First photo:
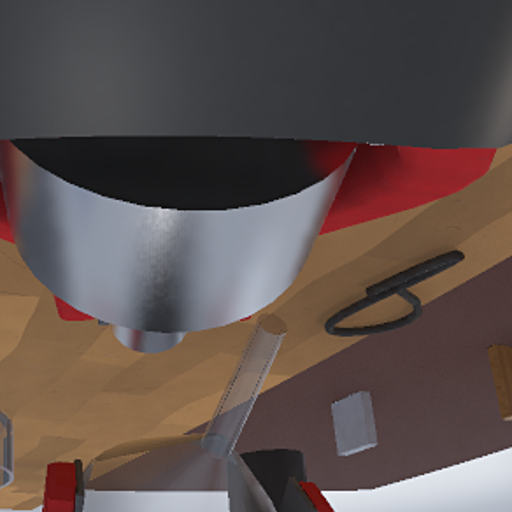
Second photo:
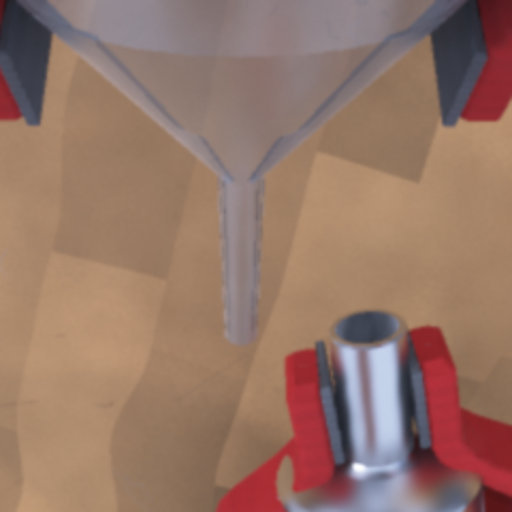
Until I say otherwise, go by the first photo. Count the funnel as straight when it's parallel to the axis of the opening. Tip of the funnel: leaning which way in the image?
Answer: Right
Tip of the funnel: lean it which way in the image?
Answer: Left
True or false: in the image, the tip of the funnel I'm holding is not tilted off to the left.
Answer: True
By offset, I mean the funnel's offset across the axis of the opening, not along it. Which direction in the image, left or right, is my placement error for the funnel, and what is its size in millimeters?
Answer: Right, 21.2 mm
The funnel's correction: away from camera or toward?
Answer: Toward the camera.
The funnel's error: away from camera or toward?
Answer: Away from the camera.
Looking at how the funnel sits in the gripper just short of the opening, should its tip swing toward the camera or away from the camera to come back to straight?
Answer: Its tip should swing 21° toward the camera.
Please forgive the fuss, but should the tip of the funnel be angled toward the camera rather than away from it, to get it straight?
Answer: Yes
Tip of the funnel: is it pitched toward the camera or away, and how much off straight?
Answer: Away, 21°
